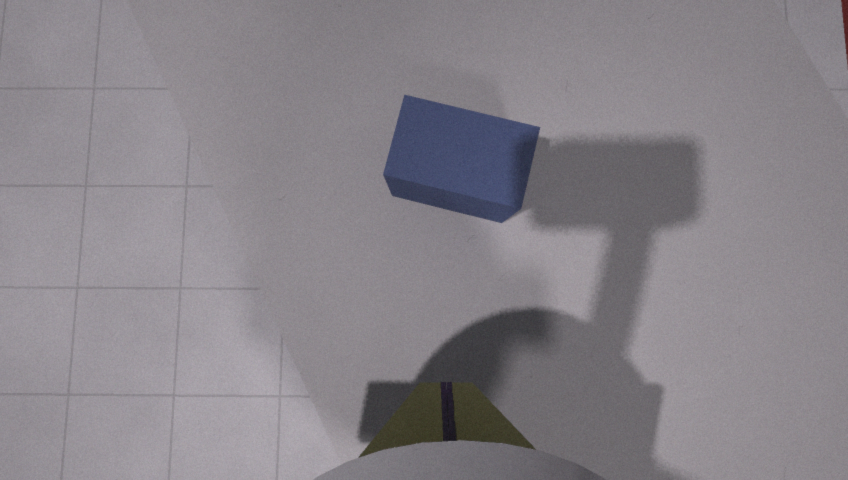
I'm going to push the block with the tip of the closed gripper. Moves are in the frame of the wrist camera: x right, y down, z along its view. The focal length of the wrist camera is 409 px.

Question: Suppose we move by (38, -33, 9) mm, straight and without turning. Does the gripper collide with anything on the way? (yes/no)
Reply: no

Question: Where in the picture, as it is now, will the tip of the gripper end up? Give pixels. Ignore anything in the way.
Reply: (559, 279)

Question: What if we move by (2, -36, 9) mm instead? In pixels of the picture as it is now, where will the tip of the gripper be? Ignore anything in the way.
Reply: (450, 268)
